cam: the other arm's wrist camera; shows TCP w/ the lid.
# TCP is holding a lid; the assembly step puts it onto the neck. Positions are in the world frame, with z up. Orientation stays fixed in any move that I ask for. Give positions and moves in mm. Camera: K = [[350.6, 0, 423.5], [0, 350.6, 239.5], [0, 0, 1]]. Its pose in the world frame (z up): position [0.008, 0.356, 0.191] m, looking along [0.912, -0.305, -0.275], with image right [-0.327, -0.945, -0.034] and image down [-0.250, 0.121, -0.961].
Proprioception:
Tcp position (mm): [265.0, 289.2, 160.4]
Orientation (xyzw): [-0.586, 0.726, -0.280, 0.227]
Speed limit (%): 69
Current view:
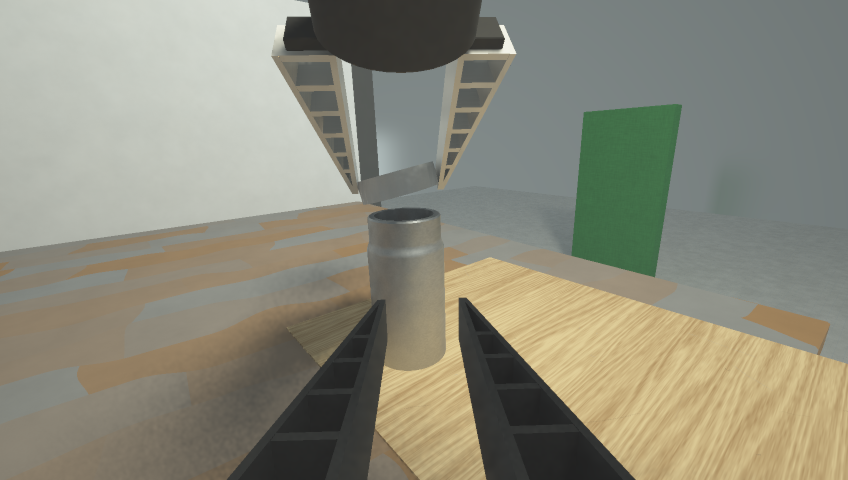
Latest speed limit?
69%
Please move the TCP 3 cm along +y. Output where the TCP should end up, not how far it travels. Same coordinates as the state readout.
[265.0, 319.2, 160.4]
